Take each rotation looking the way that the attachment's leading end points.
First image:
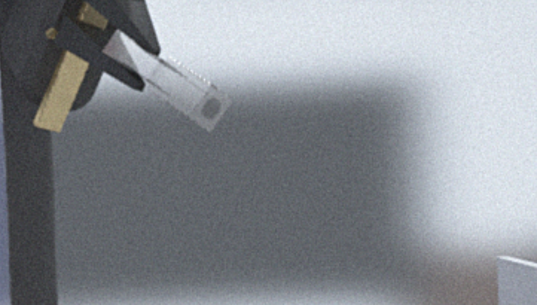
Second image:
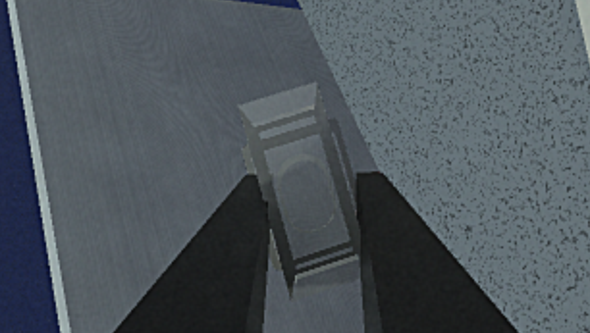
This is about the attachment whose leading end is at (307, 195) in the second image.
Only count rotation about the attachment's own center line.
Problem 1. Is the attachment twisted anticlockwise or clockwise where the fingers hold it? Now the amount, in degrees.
anticlockwise, 16 degrees
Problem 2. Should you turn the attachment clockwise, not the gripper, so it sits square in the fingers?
yes
